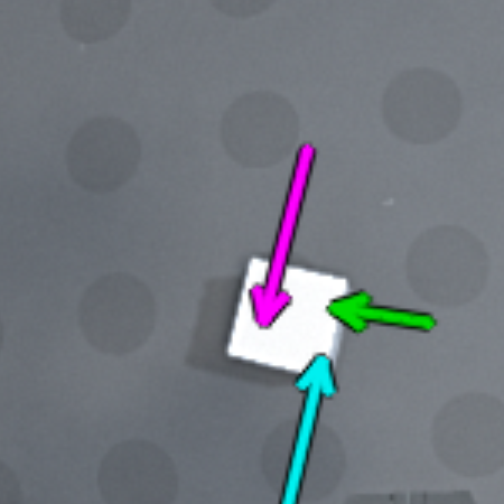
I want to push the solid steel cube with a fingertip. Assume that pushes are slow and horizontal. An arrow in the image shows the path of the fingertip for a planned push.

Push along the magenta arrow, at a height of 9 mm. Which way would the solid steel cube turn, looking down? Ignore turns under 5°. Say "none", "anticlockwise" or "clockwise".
anticlockwise
